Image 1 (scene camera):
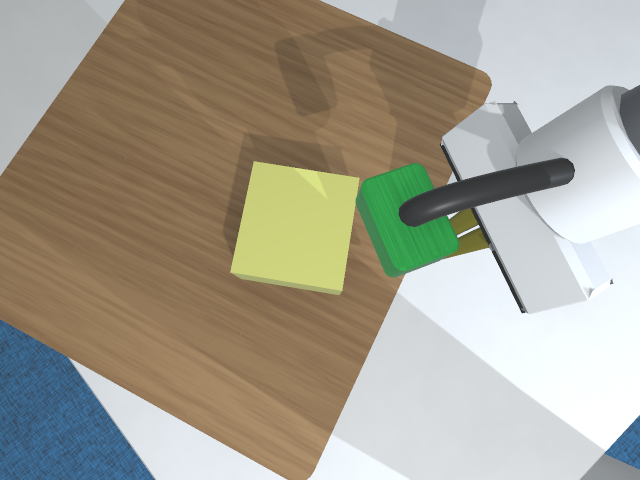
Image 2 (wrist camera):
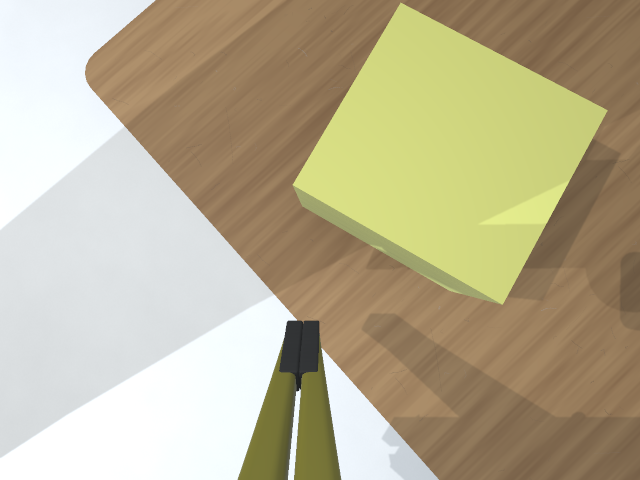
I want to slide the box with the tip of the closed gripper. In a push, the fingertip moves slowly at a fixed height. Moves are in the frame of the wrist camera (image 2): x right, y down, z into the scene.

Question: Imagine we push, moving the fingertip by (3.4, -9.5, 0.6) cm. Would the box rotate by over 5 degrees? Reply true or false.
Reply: true

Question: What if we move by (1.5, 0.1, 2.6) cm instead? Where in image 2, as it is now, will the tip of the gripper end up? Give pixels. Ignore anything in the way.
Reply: (334, 315)

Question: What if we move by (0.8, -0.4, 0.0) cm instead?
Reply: (322, 321)

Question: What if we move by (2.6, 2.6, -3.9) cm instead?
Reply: (383, 458)

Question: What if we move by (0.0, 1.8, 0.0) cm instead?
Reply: (303, 370)
